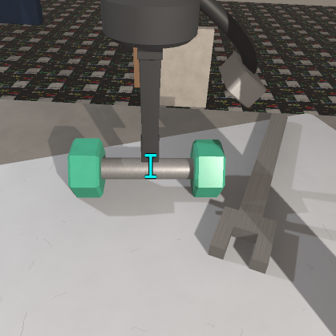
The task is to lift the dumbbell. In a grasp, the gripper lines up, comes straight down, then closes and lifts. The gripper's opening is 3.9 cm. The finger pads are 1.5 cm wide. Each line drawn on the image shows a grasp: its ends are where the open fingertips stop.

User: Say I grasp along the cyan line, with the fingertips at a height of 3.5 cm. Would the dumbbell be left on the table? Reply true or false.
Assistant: true
